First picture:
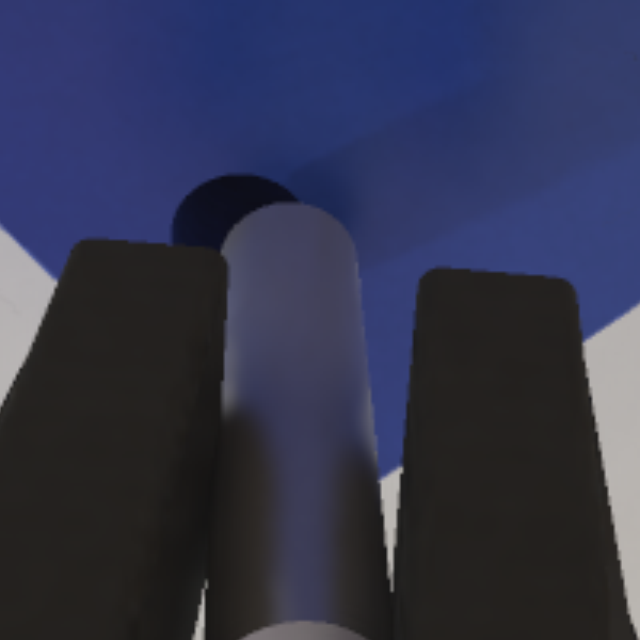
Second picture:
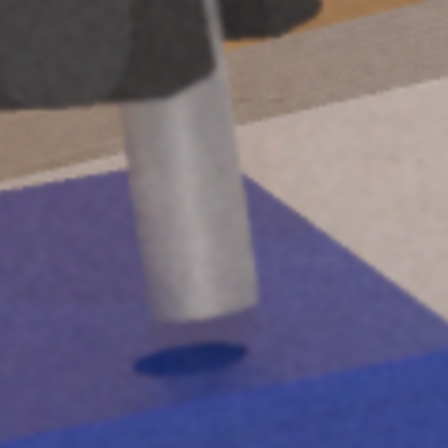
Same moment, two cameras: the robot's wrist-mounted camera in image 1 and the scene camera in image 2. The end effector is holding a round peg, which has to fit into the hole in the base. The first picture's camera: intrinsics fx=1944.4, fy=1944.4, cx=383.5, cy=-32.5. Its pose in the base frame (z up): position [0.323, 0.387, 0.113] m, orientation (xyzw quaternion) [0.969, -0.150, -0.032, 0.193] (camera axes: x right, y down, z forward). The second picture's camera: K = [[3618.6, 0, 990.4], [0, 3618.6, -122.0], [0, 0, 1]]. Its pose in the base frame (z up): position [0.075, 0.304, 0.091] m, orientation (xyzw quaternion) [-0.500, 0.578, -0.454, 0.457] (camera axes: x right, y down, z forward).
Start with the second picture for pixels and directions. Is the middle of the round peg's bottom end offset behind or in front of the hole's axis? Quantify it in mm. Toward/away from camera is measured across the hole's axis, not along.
behind, 2.2 mm

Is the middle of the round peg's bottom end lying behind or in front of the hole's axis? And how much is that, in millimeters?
behind, 2.2 mm

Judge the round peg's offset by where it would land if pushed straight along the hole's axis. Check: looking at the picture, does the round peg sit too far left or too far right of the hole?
Too far right

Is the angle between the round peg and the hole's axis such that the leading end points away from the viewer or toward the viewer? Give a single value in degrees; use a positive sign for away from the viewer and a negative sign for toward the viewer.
-5

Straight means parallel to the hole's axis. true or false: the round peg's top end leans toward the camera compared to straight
false

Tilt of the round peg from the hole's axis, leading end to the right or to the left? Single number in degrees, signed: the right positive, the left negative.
1
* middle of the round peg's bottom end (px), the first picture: (288, 265)
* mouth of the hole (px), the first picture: (242, 236)
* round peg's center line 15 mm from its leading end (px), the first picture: (293, 429)
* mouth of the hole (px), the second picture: (190, 359)
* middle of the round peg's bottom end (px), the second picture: (204, 307)
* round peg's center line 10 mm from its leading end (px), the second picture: (182, 154)
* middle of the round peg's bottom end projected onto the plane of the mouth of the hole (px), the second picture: (208, 347)
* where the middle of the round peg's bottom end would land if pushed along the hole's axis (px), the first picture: (290, 238)
